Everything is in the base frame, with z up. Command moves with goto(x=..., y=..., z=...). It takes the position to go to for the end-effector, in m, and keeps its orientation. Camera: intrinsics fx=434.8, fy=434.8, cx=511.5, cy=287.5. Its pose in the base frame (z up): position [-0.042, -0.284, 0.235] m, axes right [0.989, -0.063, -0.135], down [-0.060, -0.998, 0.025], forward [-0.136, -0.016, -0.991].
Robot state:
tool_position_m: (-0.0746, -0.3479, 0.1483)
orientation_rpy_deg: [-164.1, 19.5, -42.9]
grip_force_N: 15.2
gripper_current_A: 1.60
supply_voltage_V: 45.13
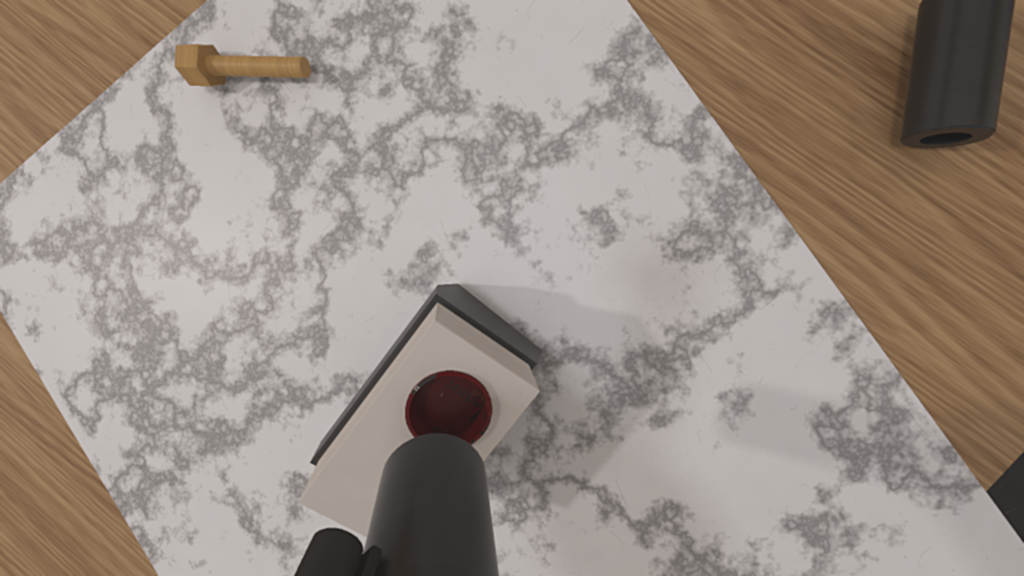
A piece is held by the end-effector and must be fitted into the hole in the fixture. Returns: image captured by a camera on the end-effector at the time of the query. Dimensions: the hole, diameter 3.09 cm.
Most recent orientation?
[-164.1, 19.5, -42.9]
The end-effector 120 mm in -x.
goto(x=-0.1946, y=-0.3479, z=0.1483)
